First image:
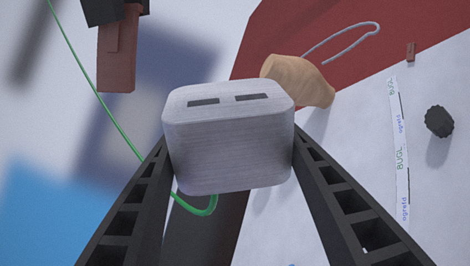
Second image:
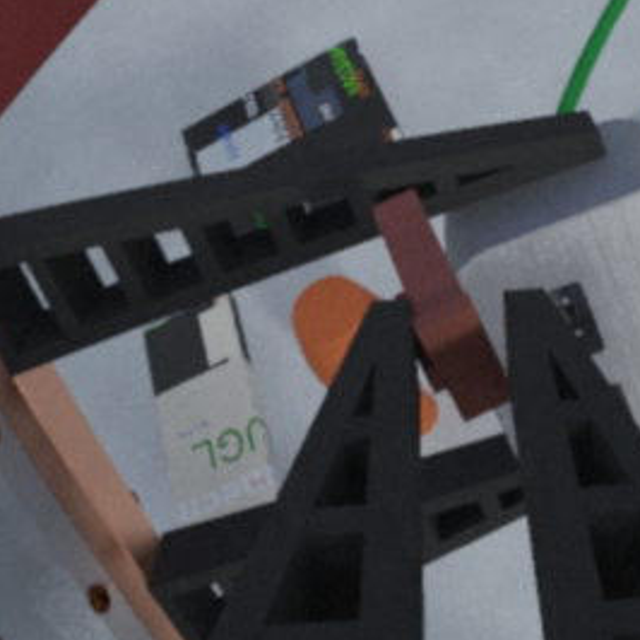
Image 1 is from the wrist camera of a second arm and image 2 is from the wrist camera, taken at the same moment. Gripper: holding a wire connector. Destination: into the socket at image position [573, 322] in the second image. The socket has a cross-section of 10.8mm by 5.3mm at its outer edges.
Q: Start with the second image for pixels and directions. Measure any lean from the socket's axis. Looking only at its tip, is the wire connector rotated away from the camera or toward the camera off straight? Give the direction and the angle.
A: Toward the camera, 9°

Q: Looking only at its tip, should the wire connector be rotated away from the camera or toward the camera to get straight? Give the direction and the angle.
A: Away from the camera, 9°

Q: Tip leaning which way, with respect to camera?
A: Toward the camera.

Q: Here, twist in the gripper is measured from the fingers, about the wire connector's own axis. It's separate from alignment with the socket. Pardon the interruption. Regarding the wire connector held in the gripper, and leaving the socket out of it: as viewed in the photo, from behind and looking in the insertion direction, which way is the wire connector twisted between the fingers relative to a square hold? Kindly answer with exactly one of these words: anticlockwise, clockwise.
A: anticlockwise

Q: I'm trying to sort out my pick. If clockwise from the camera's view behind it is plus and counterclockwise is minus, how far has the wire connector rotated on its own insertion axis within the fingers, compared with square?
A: -17°

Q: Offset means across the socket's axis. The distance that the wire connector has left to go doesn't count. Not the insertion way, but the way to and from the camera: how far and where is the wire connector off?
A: 20.2 mm too close to the camera

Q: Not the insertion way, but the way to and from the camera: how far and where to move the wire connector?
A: 20.2 mm farther from the camera

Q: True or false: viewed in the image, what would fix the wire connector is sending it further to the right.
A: True

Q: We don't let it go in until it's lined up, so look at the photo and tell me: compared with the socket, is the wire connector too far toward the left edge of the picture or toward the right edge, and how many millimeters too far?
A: Toward the left edge, 17.2 mm

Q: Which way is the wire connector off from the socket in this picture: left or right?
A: left

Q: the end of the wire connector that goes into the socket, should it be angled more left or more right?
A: right
